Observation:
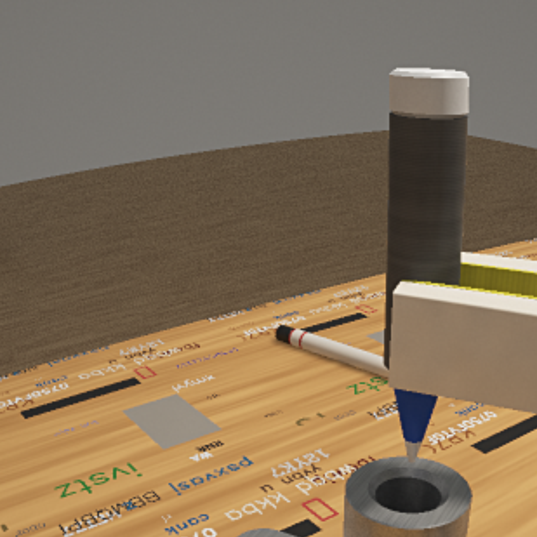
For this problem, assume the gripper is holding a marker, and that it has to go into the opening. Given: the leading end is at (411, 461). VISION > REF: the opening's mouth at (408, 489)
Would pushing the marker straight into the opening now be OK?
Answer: Yes. It's lined up and straight, so guide it straight in.
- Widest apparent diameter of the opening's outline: 67 px
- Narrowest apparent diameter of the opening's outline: 37 px
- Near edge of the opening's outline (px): (407, 508)
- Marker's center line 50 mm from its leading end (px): (423, 278)
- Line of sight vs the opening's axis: 56.2°
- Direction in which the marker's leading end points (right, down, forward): [0.03, 0.88, 0.47]
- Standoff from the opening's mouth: 9 mm
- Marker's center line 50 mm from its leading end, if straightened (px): (423, 278)
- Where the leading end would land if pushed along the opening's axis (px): (409, 489)
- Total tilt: 0.1°
